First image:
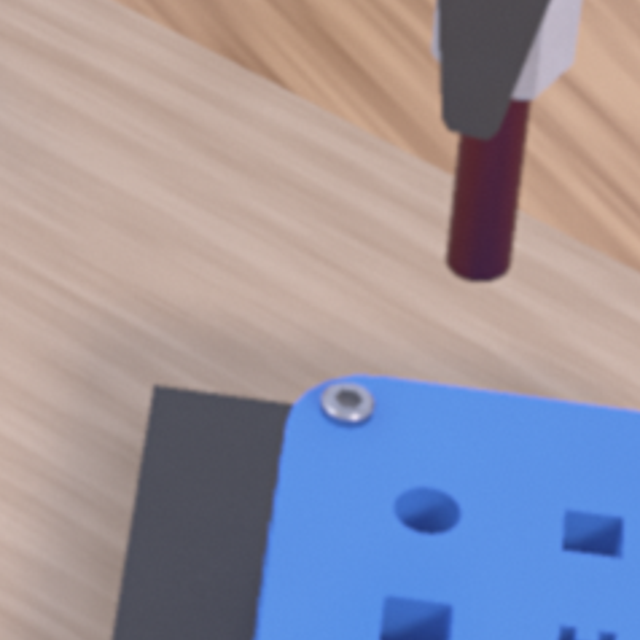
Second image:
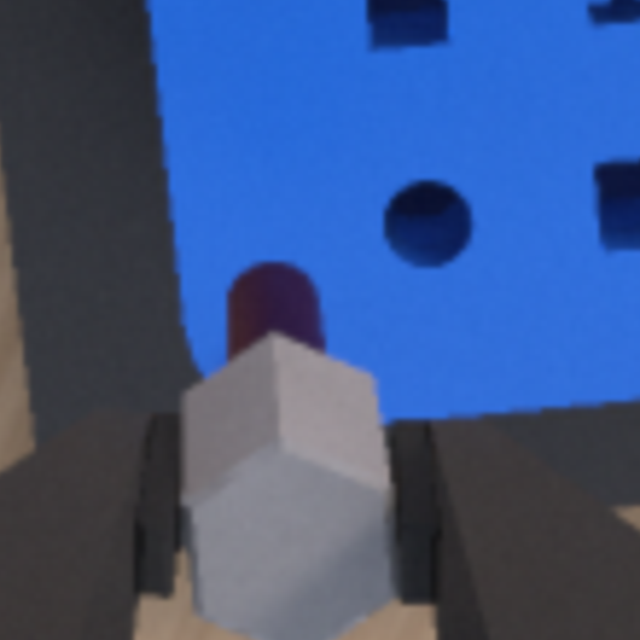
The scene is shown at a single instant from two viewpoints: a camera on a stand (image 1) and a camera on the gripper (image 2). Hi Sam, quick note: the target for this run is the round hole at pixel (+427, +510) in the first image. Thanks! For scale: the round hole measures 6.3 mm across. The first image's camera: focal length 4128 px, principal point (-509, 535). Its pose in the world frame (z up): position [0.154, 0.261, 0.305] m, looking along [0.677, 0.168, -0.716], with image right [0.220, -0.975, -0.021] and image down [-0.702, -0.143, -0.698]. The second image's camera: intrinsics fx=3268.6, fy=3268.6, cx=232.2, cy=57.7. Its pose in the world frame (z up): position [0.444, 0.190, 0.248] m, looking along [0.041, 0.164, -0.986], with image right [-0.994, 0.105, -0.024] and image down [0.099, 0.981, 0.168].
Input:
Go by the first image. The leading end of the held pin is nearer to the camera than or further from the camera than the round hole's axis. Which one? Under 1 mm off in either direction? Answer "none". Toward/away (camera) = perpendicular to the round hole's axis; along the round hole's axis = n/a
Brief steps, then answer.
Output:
The first image: tip at (478, 260), round hole at (427, 510)
The second image: tip at (273, 306), round hole at (427, 224)
Let g be the gap along the axis, d the offset away from the first image's camera, and s the offset to the right in the first image
s ≈ 0.1 mm
In the first image it looks 23.6 mm out along the axis: 0.71 g + 0.7 d = 23.6
In the second image it looks -10.5 mm across the axis (right is positive): -0.99 d + 0.13 s = -10.5
Solving: g = 22.8 mm, d = 10.6 mm
Answer: further
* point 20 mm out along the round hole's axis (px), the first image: (458, 357)
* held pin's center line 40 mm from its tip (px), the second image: (291, 538)
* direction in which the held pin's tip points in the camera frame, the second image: [-0.01, -0.22, 0.97]
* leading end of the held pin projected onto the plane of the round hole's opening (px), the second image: (276, 227)
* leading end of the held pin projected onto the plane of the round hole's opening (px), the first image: (443, 435)
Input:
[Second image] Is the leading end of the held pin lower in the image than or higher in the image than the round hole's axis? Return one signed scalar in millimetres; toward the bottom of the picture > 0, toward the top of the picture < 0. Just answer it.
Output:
0.3
